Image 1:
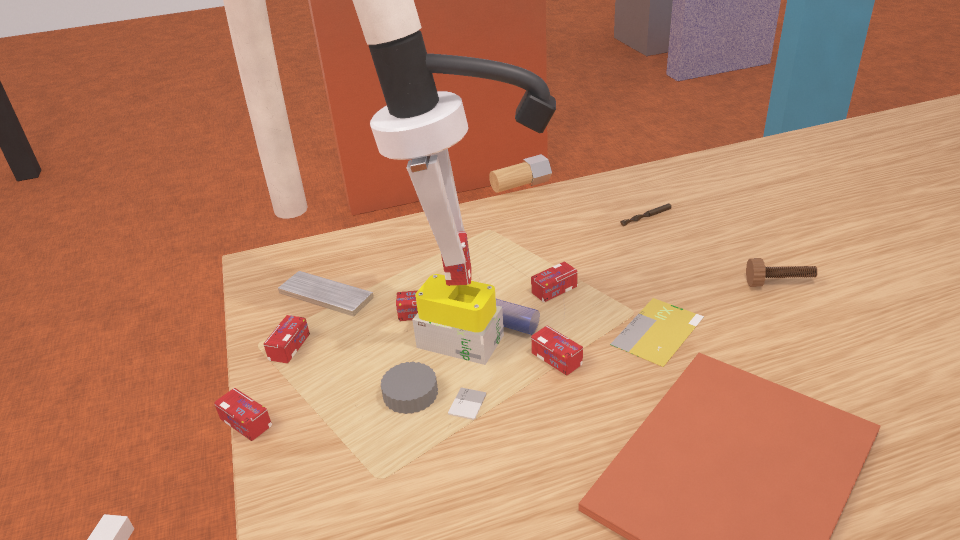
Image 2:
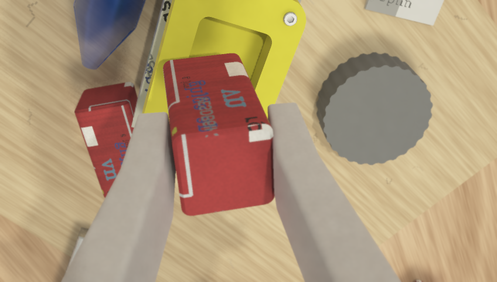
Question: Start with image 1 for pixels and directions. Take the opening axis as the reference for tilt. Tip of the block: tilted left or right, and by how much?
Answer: Right by 2°
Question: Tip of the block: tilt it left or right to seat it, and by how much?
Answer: Left by 2°
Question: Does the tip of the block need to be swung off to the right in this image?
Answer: No.
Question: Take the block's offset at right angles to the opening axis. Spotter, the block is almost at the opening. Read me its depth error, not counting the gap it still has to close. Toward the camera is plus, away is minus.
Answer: -8 mm
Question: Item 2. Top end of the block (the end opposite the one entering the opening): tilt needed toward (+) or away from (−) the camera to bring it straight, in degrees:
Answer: -5°
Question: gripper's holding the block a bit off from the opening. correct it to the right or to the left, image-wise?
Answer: to the right
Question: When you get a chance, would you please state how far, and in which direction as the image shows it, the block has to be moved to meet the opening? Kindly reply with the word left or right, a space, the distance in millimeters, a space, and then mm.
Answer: right 3 mm
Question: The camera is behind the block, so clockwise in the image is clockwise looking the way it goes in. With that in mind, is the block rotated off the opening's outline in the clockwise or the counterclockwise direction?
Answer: It's rotated off in the counterclockwise direction.
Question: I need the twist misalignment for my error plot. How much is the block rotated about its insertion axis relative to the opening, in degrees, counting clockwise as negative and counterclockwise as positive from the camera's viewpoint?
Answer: 22°
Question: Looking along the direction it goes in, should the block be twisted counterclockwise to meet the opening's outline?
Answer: No.
